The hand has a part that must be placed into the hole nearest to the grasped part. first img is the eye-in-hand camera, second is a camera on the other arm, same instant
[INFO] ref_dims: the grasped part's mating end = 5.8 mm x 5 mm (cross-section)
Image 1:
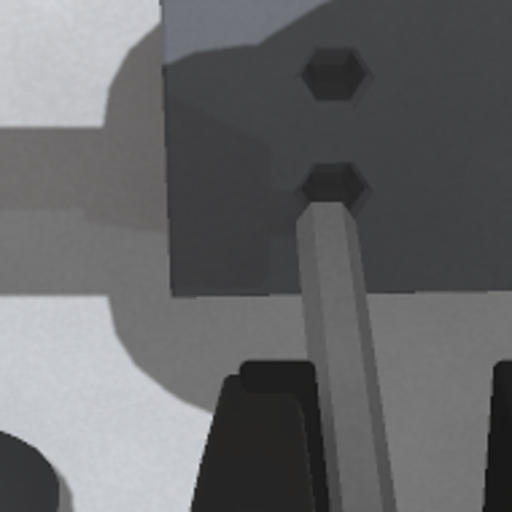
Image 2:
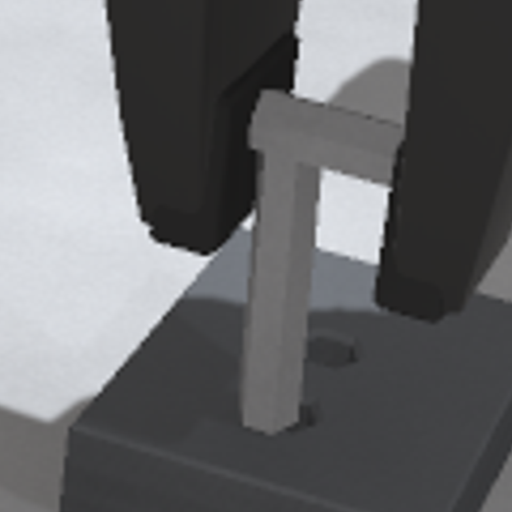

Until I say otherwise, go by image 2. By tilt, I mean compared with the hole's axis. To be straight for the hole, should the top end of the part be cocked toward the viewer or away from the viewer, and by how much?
Away from the viewer, 9°

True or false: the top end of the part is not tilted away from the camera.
True

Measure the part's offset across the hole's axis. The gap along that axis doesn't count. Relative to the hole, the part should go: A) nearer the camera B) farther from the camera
B

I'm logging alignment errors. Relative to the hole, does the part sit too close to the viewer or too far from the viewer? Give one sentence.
It sits too close to the viewer.

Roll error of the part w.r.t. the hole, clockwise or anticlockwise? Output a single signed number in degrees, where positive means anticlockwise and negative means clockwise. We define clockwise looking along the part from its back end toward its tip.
-1

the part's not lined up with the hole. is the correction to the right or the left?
to the right

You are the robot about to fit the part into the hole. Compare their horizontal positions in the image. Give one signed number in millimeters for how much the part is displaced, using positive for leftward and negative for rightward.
+1 mm

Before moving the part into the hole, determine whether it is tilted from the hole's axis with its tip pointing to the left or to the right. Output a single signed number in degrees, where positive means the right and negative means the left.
2

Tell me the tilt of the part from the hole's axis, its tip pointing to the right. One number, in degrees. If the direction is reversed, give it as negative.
2

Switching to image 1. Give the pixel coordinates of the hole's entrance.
(333, 192)

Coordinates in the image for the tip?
(325, 219)

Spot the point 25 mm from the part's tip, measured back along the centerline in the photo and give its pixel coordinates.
(354, 475)

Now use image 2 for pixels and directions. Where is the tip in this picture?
(267, 415)

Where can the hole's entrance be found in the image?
(285, 409)

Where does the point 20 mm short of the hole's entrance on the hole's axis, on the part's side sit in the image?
(313, 212)

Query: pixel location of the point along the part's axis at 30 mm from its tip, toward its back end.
(292, 138)

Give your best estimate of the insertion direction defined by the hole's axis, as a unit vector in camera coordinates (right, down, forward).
[-0.13, 0.93, 0.33]

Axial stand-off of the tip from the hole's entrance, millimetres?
0 mm

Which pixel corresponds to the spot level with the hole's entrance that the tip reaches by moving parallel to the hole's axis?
(267, 420)

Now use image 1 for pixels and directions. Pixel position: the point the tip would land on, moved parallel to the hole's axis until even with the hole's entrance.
(324, 215)
